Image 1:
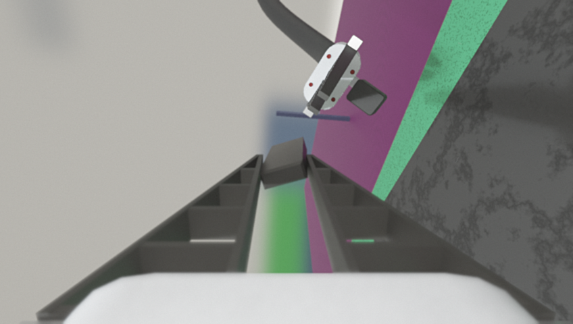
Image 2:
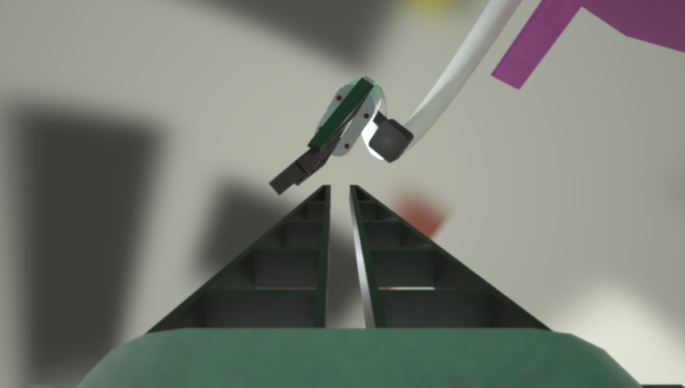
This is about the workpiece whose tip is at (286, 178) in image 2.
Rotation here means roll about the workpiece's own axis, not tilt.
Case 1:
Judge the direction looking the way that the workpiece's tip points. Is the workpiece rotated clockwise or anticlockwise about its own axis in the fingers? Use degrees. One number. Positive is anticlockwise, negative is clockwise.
18
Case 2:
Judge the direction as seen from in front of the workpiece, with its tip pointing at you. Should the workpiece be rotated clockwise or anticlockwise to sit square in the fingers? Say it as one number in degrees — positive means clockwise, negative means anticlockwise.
-18
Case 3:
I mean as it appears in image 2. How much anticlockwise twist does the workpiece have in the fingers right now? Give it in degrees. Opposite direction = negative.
-18
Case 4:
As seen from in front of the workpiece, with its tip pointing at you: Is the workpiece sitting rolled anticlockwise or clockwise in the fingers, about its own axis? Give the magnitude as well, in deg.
18 degrees clockwise
